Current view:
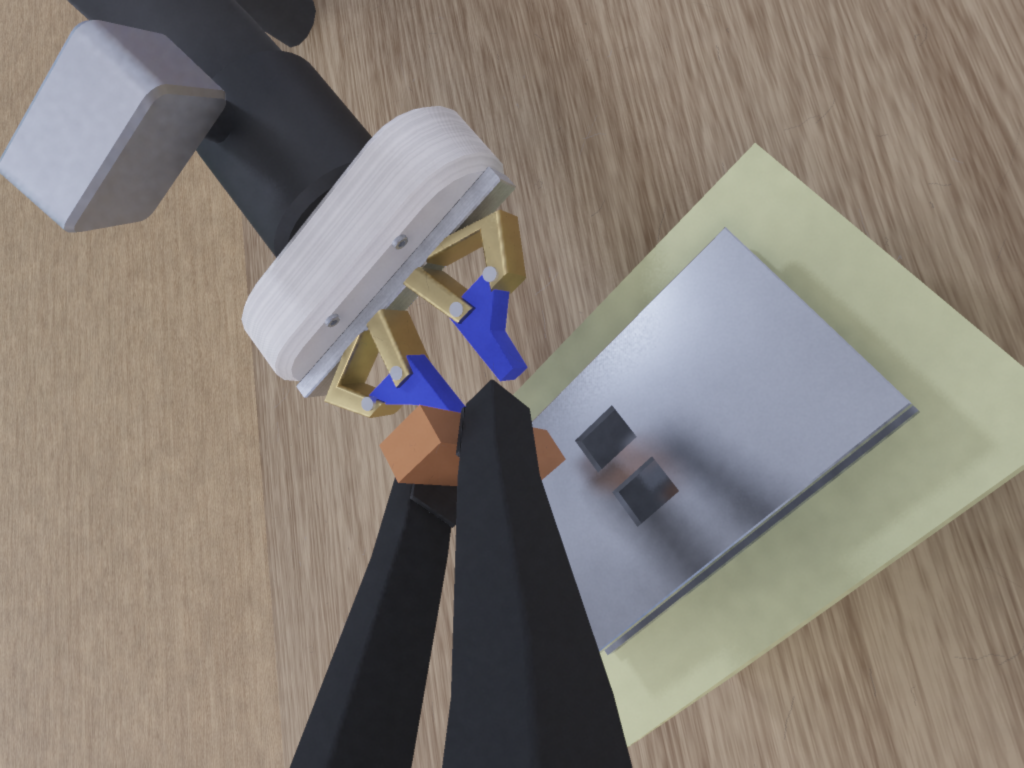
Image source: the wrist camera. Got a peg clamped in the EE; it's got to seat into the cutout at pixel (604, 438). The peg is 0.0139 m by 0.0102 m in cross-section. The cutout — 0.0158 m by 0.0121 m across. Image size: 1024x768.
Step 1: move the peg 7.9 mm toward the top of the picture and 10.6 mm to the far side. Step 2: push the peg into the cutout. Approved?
Not yet. That move goes the wrong way. Roll the peg 2 degrees counterclockwise, as seen from its rear end. Move the peg 7.9 mm toward the top of the picture and 10.6 mm to the near side. Then push it straight in.
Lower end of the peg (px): x=538, y=460
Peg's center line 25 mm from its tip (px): x=486, y=453
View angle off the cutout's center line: 27 degrees
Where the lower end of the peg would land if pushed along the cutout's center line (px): x=570, y=462
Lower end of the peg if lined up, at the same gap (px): x=574, y=434
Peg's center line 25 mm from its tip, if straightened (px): x=484, y=456
